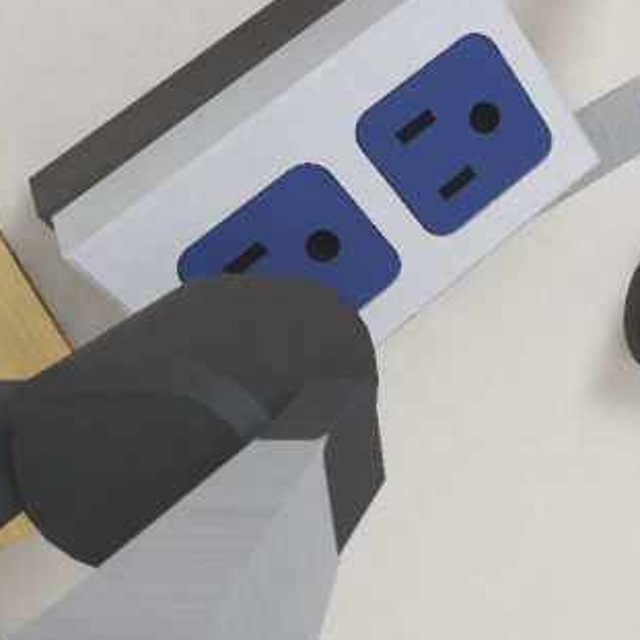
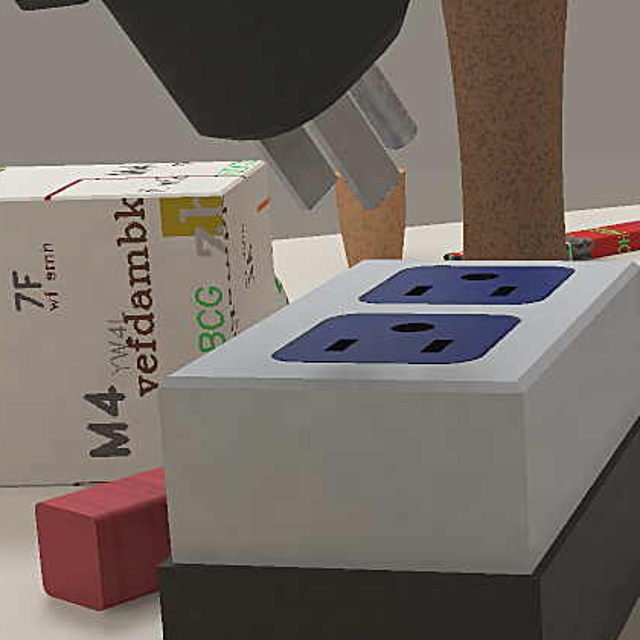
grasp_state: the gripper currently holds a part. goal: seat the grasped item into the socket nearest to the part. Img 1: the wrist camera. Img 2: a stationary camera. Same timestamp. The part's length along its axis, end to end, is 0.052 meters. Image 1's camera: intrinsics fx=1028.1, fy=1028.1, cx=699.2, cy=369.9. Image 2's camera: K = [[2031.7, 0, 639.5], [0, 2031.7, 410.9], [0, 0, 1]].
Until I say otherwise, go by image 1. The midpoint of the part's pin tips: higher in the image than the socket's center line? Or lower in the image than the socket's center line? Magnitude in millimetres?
1.0 mm lower
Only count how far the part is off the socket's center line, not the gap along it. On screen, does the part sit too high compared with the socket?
No
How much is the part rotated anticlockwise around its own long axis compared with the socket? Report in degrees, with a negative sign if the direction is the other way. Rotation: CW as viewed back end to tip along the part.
-31
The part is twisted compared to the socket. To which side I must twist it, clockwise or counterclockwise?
Counterclockwise
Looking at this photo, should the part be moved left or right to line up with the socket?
It should be moved right.
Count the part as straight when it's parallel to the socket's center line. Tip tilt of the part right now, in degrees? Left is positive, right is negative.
-33°
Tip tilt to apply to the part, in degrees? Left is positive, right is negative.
+33°
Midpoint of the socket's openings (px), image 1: (295, 267)
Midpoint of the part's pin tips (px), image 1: (311, 323)
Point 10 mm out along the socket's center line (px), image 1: (310, 287)
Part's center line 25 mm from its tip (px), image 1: (244, 385)
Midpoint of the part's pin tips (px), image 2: (376, 169)
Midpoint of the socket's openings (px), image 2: (400, 337)
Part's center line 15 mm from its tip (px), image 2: (313, 74)
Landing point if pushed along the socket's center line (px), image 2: (386, 342)
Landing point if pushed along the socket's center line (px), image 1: (276, 277)
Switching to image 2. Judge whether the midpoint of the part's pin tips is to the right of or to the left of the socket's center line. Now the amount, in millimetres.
1.8 mm left
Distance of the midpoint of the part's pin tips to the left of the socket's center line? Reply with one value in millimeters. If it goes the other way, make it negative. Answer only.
1.8
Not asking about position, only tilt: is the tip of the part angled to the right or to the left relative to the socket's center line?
Right
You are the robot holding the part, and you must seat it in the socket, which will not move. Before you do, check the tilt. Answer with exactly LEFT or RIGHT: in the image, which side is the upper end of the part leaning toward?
LEFT
